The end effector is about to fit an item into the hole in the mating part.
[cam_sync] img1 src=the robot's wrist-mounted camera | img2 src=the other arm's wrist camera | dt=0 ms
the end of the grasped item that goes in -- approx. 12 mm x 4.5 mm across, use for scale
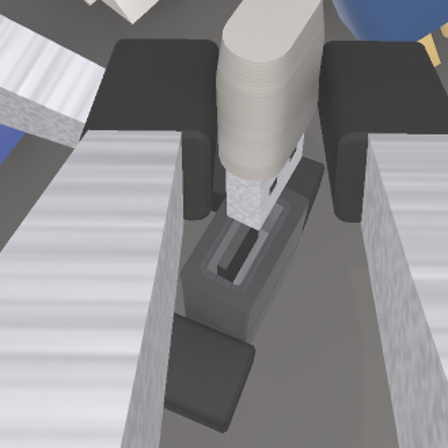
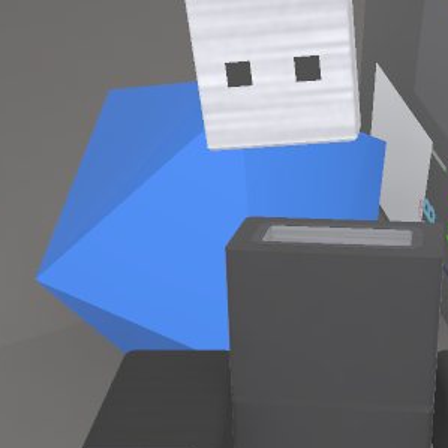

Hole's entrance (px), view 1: (245, 237)
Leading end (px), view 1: (265, 185)
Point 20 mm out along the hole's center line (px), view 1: (250, 172)
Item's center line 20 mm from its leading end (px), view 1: (269, 89)
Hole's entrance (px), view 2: (338, 235)
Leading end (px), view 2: (285, 139)
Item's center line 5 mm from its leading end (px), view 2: (278, 74)
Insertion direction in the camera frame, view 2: [0.00, 0.89, 0.45]
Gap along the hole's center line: 0.78 cm
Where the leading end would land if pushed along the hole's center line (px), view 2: (286, 233)
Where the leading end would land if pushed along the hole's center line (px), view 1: (262, 209)
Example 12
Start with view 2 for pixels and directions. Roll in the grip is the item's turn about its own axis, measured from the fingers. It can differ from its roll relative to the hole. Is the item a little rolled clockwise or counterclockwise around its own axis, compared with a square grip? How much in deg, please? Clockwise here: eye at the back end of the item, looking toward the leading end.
27.4° clockwise
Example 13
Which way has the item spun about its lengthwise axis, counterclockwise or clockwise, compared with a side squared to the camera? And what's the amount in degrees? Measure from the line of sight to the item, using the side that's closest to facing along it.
9.4° clockwise
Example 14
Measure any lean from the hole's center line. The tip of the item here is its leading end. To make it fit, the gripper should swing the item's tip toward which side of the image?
Left
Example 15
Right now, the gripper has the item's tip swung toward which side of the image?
Right
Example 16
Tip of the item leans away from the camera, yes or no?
Yes
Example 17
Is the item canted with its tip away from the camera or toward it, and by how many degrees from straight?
Tip away from the camera, 3.5°
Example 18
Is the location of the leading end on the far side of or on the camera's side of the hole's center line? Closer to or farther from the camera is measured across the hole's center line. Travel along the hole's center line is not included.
Far side
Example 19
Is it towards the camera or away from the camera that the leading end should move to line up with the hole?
Towards
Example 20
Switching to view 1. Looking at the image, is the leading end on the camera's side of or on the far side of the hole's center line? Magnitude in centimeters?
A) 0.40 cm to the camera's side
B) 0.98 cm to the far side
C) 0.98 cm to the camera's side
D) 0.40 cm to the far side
D
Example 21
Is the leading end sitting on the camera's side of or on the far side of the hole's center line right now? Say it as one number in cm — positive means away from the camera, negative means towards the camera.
0.40
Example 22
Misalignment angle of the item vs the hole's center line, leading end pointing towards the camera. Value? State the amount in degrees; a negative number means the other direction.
6.3
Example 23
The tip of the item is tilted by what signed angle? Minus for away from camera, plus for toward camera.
+6.3°
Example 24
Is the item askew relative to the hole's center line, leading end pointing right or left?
Right
